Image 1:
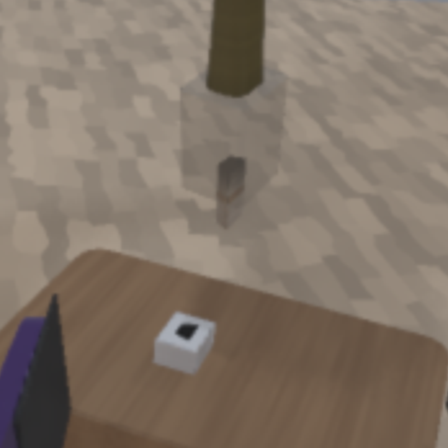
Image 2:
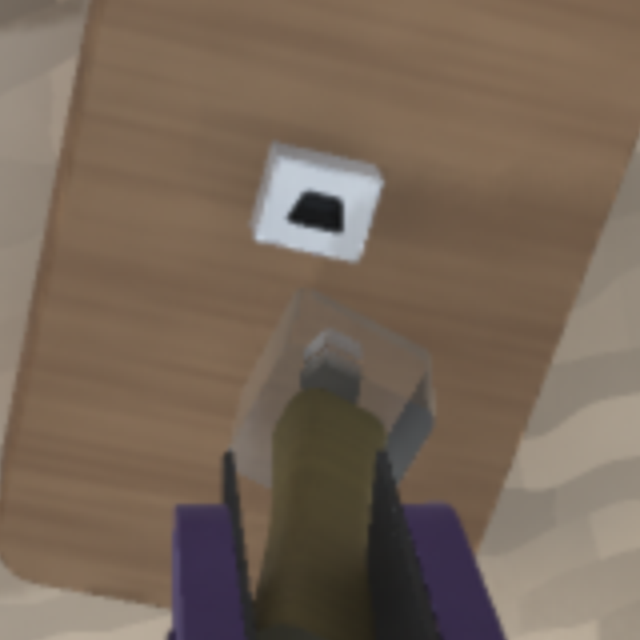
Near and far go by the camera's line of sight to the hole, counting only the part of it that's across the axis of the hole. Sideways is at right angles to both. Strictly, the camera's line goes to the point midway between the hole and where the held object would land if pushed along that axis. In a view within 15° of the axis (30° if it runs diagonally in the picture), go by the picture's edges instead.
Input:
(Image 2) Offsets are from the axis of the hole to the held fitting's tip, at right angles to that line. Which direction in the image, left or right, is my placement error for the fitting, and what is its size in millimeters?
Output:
Left, 3 mm
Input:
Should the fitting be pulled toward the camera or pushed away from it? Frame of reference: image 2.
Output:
pulled
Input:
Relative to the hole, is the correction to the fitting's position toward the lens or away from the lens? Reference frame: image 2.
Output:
Toward the lens
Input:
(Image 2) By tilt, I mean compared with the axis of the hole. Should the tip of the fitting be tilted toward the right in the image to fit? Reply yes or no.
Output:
no
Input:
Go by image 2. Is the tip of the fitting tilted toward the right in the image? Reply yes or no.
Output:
yes
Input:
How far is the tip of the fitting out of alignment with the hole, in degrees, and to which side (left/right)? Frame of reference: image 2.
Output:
7 degrees, right
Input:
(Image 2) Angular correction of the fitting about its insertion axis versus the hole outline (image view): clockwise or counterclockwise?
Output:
counterclockwise
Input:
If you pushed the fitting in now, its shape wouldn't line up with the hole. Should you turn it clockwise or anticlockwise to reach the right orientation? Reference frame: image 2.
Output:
Turn it anticlockwise.
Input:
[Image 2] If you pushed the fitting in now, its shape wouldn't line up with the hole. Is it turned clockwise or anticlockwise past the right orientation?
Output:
It's turned clockwise past it.
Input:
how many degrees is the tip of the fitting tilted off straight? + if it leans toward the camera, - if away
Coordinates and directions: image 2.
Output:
-7°
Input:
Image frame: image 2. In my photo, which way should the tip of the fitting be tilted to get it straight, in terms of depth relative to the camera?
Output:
Toward the camera
